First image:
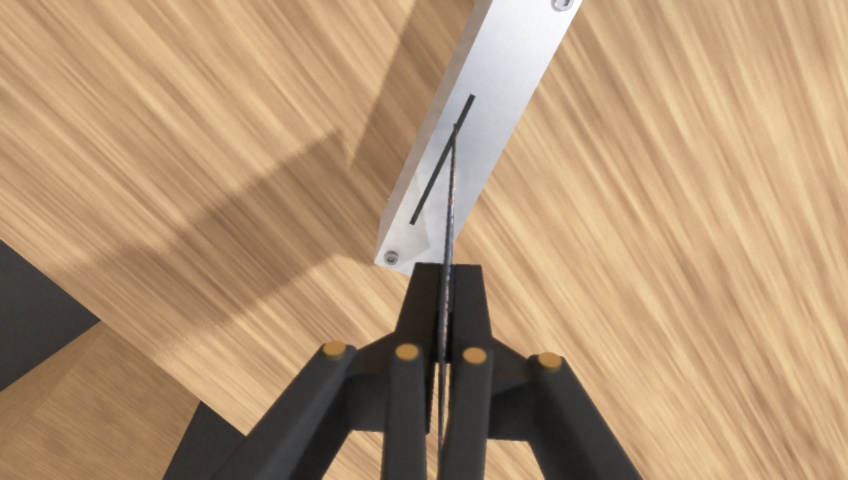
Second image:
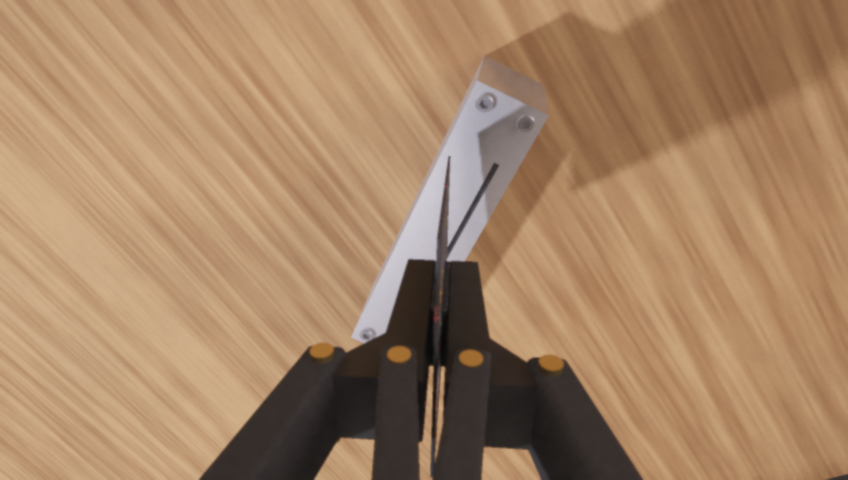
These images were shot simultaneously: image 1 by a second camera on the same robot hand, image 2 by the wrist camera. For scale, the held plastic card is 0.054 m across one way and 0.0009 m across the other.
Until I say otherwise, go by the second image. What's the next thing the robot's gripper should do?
Tilt the held plastic card's back end 3° left and 11° farther from the camera, pivoting on its tip. Turn it 24° clockwise, as seen from its back end. Shift the held plastic card 4.8 mm right and 4.2 mm farther from the camera. Then slide it straight in.
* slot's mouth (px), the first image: (440, 163)
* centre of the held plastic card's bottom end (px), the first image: (453, 193)
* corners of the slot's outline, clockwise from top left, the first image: (469, 94), (475, 96), (414, 225), (409, 223)
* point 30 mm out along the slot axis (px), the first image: (443, 197)
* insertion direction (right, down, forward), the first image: [0.00, -0.48, 0.88]
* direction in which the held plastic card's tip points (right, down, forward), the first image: [0.08, -0.63, 0.77]
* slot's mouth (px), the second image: (462, 225)
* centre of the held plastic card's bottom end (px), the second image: (446, 234)
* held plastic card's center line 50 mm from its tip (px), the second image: (441, 293)
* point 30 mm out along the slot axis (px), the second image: (454, 268)
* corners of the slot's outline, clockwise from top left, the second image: (493, 162), (499, 165), (434, 281), (429, 279)
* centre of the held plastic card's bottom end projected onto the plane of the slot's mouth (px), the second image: (451, 213)
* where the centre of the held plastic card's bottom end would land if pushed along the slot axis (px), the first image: (451, 176)

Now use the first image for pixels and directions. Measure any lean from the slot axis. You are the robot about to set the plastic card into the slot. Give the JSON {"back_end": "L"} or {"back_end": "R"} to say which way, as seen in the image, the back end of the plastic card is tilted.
{"back_end": "L"}

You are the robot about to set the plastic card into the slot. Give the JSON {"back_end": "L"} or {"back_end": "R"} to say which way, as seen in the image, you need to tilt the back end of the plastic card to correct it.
{"back_end": "R"}
